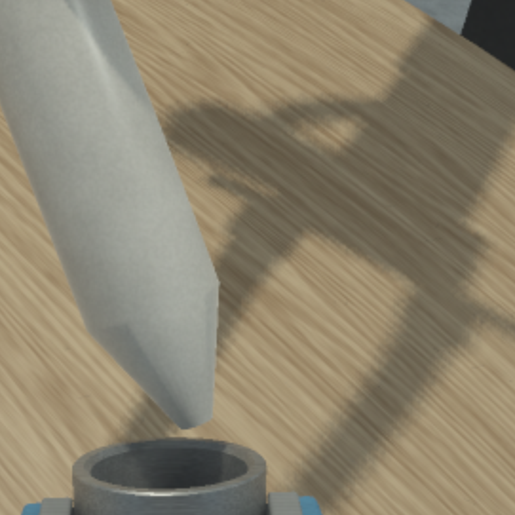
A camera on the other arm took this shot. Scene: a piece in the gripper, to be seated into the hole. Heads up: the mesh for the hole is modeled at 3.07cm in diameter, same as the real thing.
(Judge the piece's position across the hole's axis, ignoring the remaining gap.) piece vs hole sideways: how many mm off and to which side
5.6 mm, right

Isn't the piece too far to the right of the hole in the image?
Yes

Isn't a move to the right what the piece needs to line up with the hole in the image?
No

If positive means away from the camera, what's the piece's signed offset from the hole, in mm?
+7.7 mm

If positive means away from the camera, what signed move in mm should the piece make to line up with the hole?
-7.7 mm

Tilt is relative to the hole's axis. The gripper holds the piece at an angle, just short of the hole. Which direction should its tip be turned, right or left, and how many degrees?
Left, 19 degrees

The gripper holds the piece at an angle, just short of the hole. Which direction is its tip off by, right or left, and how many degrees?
Right, 19 degrees

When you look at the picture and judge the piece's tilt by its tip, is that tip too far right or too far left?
The tip is too far right.

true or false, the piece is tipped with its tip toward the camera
true

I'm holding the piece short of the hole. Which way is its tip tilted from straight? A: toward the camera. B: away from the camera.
A

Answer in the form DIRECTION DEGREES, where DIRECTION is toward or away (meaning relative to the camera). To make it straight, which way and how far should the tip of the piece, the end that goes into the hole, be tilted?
away 3
